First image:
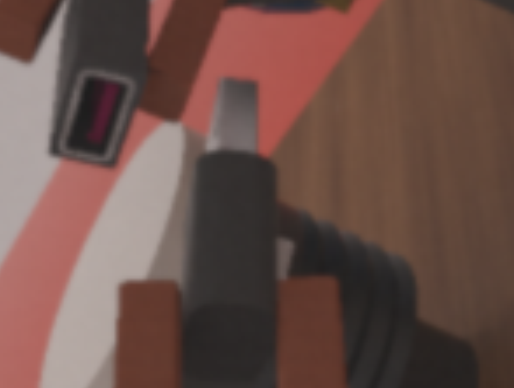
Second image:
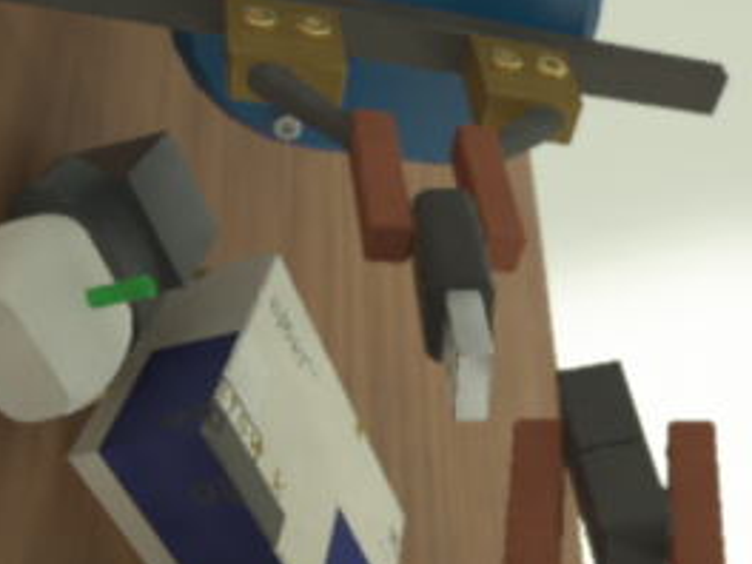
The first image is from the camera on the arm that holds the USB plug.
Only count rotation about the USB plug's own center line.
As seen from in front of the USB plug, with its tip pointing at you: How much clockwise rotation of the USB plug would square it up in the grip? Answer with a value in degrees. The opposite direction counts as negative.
8
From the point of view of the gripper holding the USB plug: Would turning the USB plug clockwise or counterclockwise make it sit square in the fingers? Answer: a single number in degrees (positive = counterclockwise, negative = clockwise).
8
